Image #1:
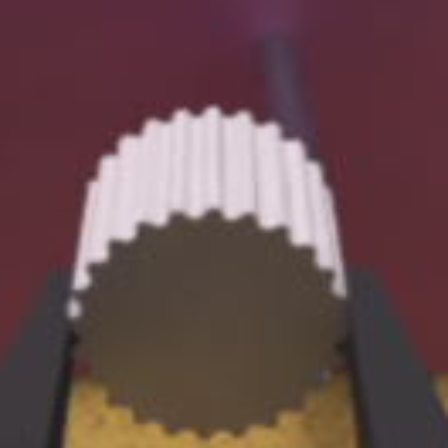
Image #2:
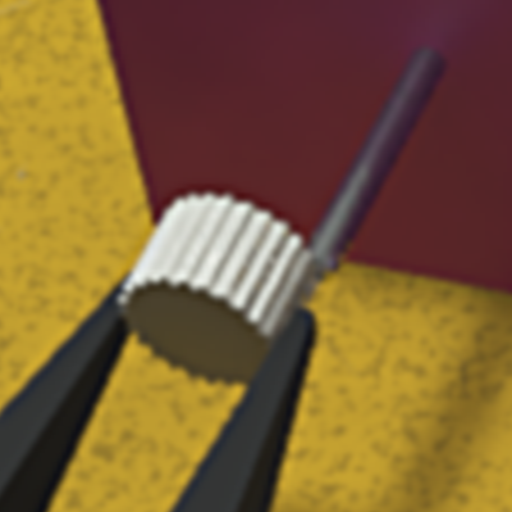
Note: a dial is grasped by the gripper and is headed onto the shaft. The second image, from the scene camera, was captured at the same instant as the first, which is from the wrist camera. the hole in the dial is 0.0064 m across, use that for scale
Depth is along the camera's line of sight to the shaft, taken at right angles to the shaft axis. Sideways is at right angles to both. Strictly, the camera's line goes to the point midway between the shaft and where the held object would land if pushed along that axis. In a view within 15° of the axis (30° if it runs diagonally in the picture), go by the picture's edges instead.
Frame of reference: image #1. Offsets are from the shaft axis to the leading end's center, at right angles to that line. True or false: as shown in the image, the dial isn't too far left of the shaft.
False
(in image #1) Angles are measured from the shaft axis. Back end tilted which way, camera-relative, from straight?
Away from the camera.
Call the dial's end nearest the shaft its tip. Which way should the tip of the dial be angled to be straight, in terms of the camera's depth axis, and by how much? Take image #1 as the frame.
Away from the camera, 4°
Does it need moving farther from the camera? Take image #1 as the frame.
Yes.
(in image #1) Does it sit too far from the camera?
No.
